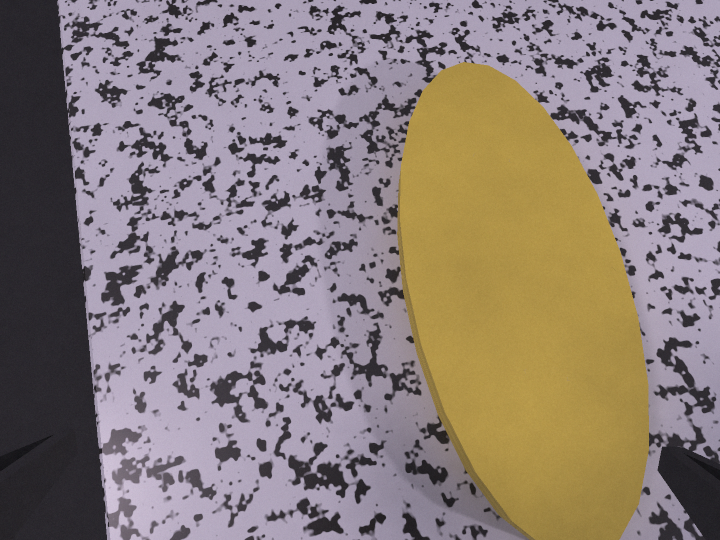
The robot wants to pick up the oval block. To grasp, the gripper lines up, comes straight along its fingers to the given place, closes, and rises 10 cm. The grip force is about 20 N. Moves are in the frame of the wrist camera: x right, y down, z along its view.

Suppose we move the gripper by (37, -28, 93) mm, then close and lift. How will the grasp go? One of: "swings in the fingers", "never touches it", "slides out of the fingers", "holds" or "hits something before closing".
hits something before closing

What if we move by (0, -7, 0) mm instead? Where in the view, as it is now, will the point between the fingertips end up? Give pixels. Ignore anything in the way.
(364, 410)

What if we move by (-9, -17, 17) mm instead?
(323, 343)

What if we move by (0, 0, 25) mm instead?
(363, 410)
